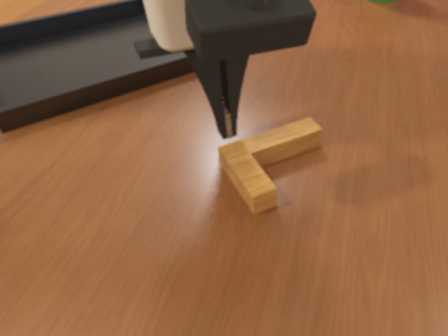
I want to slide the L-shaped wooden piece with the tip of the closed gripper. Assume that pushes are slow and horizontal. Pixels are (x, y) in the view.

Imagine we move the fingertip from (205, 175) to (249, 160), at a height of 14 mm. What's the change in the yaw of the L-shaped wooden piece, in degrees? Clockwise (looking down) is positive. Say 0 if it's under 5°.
0
